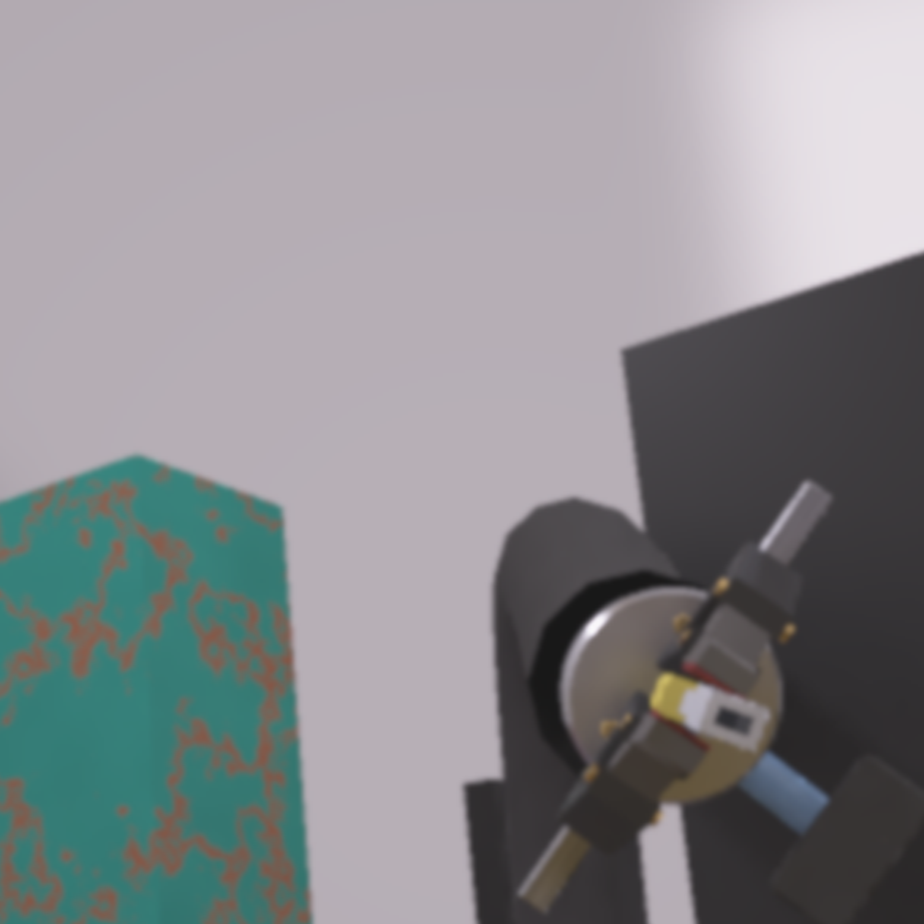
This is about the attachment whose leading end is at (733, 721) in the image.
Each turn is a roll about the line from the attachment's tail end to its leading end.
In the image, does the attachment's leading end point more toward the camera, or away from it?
Toward
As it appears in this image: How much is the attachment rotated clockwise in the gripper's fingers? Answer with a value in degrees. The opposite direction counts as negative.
-15
